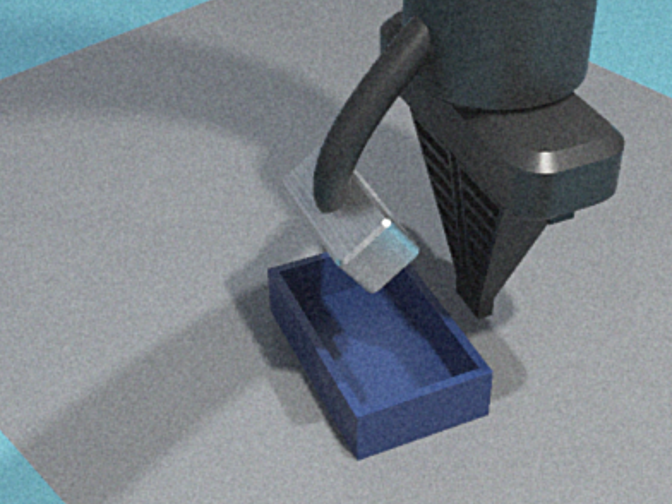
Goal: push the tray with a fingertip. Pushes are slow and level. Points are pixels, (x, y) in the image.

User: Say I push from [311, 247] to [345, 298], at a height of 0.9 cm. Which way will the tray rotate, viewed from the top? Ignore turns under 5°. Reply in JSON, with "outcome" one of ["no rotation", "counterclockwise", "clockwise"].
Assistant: {"outcome": "no rotation"}
